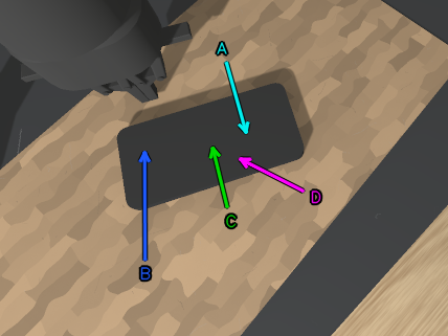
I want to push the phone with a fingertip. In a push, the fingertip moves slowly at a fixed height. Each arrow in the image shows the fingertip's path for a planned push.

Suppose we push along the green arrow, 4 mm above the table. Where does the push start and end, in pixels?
From (227, 206) to (212, 148)

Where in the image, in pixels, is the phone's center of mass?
(211, 143)

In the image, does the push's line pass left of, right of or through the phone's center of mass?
Through it

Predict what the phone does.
It slides along with almost no turn.
